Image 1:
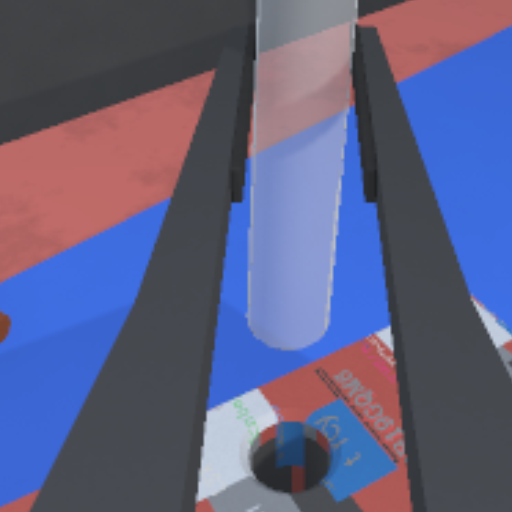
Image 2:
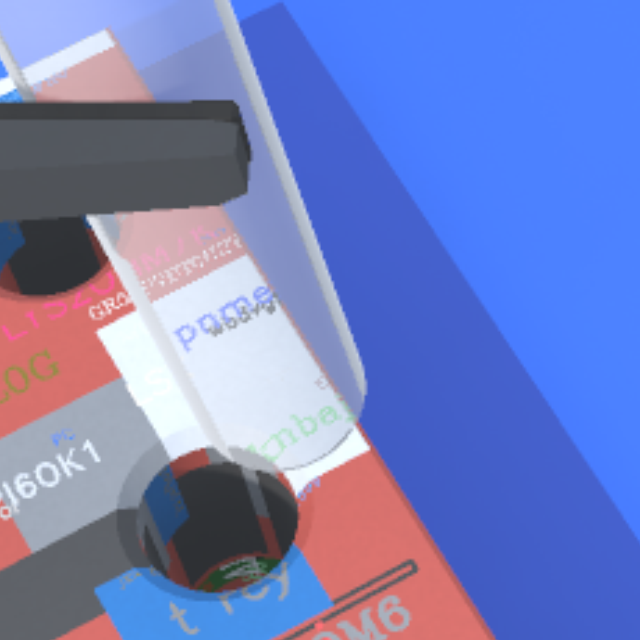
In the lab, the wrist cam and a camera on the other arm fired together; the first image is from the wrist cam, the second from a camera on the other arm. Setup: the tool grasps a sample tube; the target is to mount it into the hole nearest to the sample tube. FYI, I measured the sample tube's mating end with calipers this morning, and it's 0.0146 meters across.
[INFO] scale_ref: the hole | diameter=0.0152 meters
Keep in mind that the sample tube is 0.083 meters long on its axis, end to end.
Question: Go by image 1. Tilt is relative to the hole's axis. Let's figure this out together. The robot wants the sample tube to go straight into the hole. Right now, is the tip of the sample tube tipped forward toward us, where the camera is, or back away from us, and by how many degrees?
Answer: Back away from us, 4 degrees.
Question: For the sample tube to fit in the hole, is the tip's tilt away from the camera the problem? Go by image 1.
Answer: Yes
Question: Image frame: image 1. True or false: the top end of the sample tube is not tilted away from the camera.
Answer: True
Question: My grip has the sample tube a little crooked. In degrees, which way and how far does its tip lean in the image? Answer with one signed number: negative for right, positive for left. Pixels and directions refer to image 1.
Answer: 3°
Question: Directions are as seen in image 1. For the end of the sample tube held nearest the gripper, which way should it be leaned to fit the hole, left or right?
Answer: left
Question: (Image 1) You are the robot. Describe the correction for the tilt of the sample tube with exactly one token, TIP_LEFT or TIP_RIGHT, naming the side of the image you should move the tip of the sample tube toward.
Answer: TIP_RIGHT
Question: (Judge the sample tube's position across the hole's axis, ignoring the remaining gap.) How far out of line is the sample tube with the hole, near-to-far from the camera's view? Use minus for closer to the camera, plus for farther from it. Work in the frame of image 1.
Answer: +9.1 mm
